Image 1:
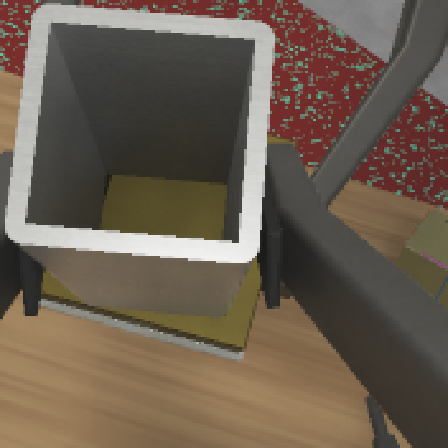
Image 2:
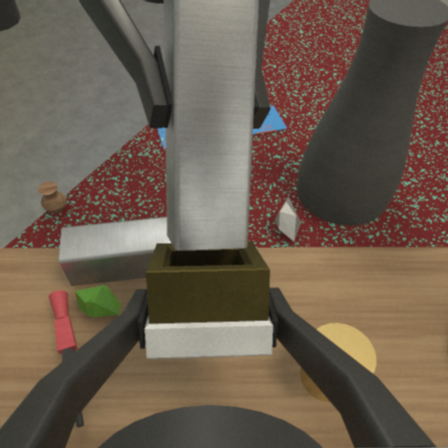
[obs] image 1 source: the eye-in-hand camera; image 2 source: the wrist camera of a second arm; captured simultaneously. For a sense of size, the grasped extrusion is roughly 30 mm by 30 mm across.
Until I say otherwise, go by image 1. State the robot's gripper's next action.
Roll the grasped extrusion 10° clockwise, as seen from its rear end. Shift the grasped extrusion 1 mm right and 6 mm up in the image. Then push it straight in.
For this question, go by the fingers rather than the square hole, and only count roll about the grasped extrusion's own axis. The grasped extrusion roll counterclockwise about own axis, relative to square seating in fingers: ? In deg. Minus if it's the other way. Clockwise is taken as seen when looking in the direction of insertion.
-7
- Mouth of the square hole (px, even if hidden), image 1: [167, 214]
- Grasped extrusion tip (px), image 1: [160, 238]
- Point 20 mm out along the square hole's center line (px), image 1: [168, 199]
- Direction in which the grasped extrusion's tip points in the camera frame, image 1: [0.00, 0.23, 0.97]
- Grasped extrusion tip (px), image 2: [205, 240]
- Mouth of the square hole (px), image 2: [206, 254]
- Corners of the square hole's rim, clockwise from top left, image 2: [171, 246], [238, 245], [246, 263], [167, 265]
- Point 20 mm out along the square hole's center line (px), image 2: [205, 206]
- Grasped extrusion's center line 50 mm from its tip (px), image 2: [206, 117]
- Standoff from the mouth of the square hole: 4 mm
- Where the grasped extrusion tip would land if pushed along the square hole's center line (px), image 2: [205, 250]
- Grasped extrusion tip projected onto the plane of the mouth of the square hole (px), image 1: [160, 241]
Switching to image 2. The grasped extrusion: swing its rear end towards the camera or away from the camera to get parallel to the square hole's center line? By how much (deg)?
0°
